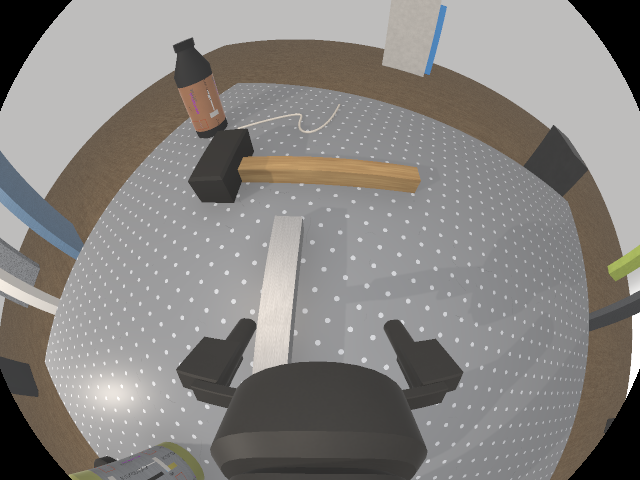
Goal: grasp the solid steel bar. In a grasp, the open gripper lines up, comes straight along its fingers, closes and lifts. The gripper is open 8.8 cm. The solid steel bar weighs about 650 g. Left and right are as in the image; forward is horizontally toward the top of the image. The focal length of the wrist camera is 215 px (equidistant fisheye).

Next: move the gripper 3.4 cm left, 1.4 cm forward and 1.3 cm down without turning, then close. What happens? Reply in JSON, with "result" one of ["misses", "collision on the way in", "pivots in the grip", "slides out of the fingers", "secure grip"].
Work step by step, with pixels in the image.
Open fingertips: (223, 306) and (333, 312)
Their height above the table: 1.9 cm
Way in: clear.
The fingers overlap it by 0.9 cm from their tips.
Width at the pads: 2.4 cm
Once gripped, the pads press on it head-on.
Weight: about 650 g
Center of mass: (279, 299)
The pads can hold that.
Answer: {"result": "secure grip"}
